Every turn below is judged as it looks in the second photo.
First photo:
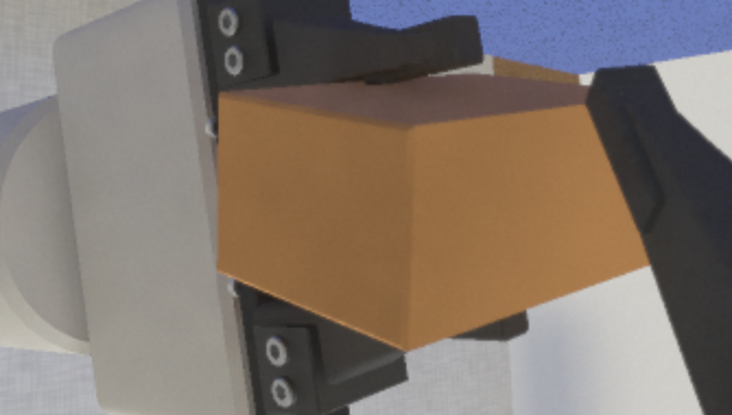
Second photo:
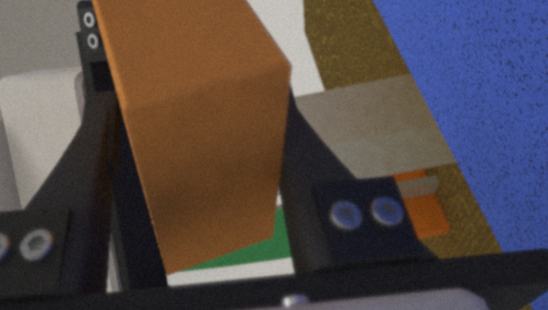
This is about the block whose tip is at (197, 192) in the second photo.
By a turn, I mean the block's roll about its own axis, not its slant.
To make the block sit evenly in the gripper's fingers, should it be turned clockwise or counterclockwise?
Clockwise
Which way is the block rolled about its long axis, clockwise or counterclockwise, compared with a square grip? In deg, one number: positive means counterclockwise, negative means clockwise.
14.8
